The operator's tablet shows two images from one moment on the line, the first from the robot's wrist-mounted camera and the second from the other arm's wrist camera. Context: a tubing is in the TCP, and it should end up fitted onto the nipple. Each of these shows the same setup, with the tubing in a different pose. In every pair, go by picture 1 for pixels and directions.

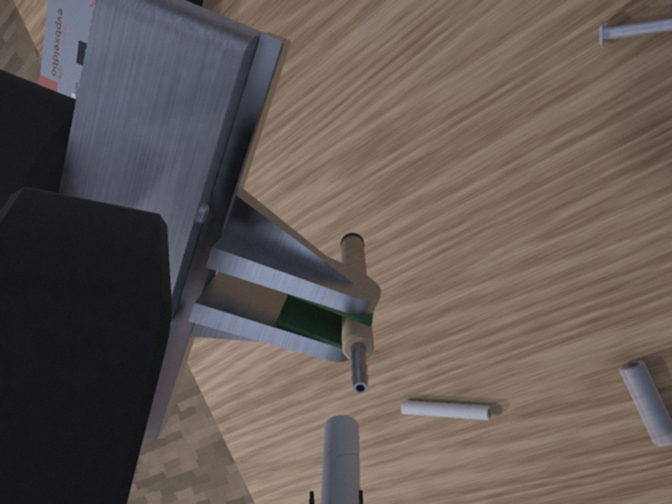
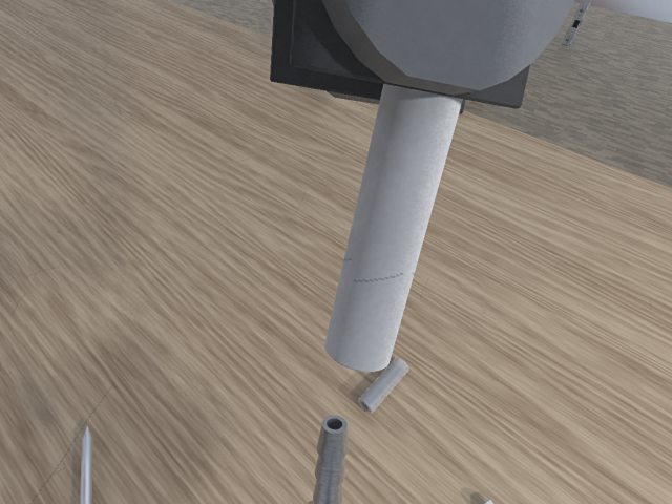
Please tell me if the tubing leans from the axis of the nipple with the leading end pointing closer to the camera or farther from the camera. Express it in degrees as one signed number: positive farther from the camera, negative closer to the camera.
-8

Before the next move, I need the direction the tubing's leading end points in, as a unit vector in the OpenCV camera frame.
[0.02, -0.52, 0.85]

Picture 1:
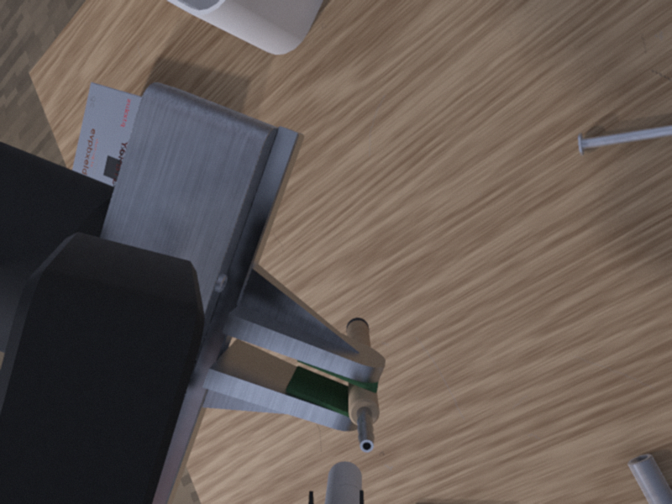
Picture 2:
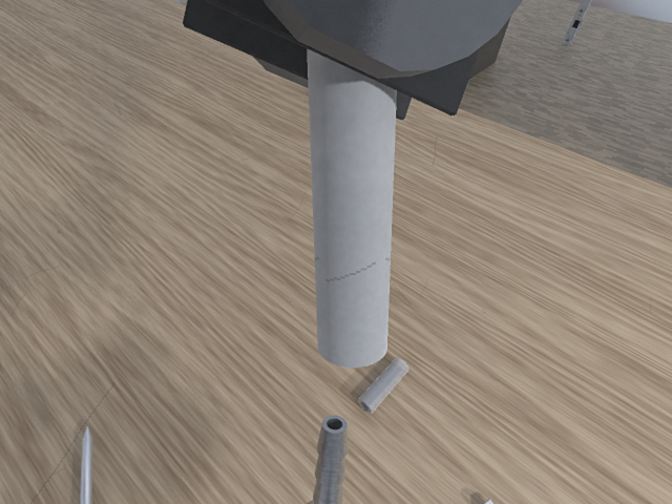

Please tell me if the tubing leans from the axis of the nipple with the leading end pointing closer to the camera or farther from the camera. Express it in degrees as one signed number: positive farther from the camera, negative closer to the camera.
+6

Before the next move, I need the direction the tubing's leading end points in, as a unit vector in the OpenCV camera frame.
[0.04, -0.09, 1.00]

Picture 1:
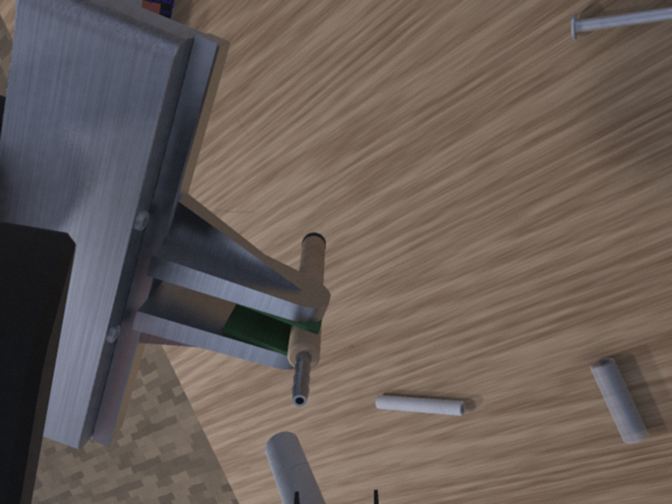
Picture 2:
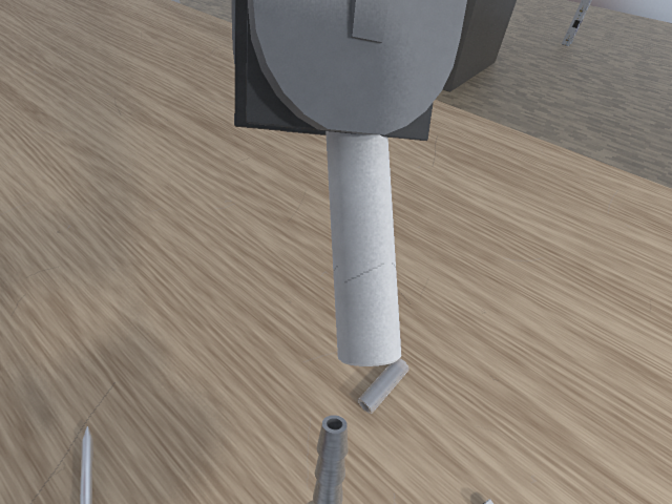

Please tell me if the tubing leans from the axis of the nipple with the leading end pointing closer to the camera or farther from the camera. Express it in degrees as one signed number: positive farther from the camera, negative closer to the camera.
+4

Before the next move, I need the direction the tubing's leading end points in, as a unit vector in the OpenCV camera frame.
[-0.34, -0.38, 0.86]
